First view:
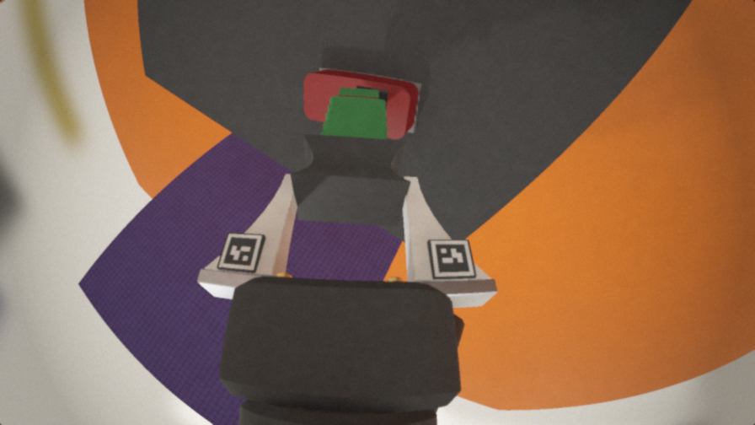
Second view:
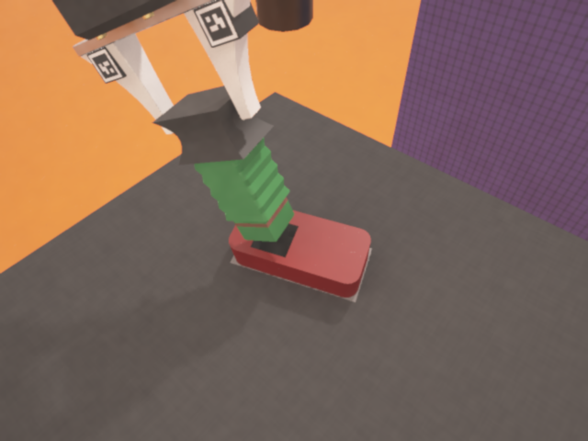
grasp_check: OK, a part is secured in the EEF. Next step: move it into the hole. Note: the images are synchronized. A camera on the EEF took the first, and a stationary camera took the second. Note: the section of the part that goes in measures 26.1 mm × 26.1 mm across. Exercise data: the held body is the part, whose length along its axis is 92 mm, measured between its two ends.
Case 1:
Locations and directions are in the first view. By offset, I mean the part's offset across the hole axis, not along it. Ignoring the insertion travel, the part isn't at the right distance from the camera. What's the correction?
Move it farther from the camera.
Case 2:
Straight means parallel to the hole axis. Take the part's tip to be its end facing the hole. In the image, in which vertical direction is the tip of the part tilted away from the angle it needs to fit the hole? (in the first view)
Up
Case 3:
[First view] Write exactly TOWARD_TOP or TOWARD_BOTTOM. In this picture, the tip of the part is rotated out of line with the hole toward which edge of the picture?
TOWARD_TOP
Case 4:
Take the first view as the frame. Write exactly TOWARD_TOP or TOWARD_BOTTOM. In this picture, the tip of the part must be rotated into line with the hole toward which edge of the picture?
TOWARD_BOTTOM
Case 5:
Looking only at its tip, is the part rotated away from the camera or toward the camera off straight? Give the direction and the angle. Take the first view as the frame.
Away from the camera, 13°
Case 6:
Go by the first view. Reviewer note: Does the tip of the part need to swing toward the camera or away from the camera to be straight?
The tip needs to swing 13° toward the camera.
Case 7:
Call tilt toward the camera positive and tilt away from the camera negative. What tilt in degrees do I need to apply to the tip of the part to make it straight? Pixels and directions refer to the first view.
+13°
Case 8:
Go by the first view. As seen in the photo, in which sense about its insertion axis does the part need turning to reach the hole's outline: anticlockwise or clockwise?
anticlockwise
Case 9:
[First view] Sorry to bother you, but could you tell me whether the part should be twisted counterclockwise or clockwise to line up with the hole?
Counterclockwise
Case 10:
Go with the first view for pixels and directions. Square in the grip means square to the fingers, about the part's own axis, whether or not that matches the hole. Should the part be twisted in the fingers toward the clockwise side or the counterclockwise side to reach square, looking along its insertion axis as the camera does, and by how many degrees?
the counterclockwise side, 3 degrees
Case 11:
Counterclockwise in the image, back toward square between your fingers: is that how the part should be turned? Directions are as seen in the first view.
Yes
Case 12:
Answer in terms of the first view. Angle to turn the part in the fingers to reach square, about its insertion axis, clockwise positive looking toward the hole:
-3°
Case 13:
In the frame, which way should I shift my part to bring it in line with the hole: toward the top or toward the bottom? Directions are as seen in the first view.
bottom
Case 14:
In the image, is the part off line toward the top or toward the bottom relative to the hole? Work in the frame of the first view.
Toward the top
